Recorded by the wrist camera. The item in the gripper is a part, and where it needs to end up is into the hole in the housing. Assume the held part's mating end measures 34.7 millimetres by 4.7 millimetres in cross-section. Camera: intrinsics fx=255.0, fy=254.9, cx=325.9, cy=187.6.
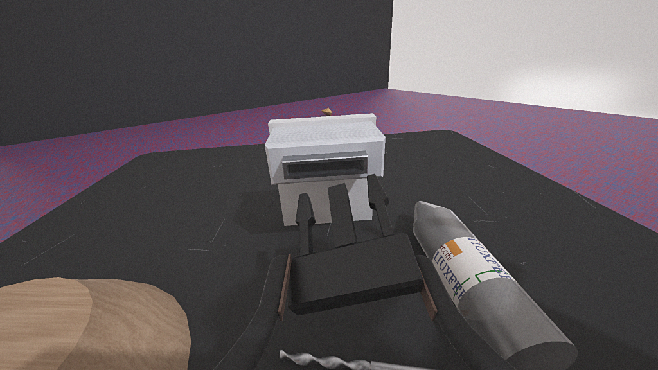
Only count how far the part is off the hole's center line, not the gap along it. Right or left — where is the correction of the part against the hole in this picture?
Left
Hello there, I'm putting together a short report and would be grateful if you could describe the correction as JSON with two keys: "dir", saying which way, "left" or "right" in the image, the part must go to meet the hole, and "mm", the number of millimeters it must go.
{"dir": "left", "mm": 4}
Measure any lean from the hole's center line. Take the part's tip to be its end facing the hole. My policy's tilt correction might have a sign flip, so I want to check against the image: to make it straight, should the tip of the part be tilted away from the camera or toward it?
The tip should be tilted away from the camera.
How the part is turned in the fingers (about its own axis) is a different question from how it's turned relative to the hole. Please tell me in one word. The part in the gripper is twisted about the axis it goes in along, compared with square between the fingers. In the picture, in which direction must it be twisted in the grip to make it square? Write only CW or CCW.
CW
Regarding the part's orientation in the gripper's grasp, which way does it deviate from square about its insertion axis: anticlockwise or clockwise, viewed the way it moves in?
Anticlockwise
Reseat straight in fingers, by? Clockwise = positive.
+17°
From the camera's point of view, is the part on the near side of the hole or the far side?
The far side.
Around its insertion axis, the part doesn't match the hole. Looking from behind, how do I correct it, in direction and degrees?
Clockwise by 16°
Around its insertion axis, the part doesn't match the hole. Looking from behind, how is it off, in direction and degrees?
Counter-clockwise by 16°
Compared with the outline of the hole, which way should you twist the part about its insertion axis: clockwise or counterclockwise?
Twist it clockwise.
